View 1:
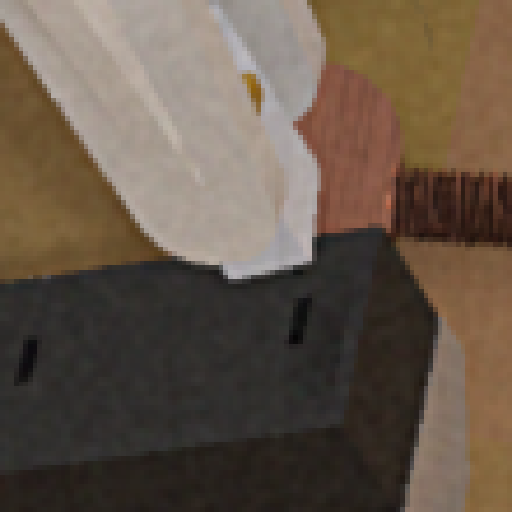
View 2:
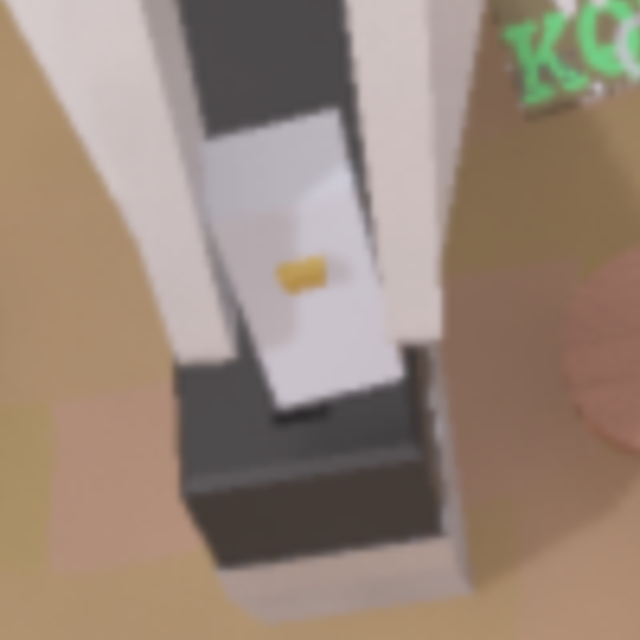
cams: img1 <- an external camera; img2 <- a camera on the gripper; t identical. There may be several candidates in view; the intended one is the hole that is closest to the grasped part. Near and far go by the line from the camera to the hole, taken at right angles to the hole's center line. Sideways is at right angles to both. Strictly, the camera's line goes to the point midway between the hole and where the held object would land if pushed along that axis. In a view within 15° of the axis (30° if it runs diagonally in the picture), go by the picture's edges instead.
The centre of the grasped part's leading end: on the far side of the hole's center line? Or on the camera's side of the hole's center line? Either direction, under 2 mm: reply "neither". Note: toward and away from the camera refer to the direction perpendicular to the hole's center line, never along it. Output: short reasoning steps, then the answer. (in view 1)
View 1: leading end at [301, 264], hole at [299, 320]
View 2: leading end at [347, 395], hole at [301, 415]
Let g be the gap along the axis, d the offset away from view 1's camera, and s the offset to the right in view 1
s ≈ 2.9 mm
In view 1 it looks 4.3 mm out along the axis: 0.73 g + 0.68 d = 4.3
In view 2 it looks 4.7 mm across the axis (right is positive): 0.94 d + 0.34 s = 4.7
Solving: g = 2.2 mm, d = 4.0 mm
Answer: Far side
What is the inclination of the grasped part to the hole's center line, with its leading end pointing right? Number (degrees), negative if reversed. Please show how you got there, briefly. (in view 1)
Leading end at [301, 264]
10 mm back along its center line: [257, 196]
If it were straight, that would be at [257, 196]
The difference has a component of 0.0 px left
At about 10.99 px/mm, that's 0.0 / 10.99 = 0.0 mm
Its back end leans asin(0.0 / 10) = 0° that way
Answer: 0
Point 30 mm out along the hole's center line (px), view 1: [166, 112]
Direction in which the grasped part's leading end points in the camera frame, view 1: [0.37, 0.67, 0.65]
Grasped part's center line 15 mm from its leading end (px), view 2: [313, 290]
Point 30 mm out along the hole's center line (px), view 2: [218, 191]
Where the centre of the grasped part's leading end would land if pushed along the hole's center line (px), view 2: [352, 409]
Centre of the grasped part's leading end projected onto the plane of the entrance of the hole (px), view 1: [310, 279]
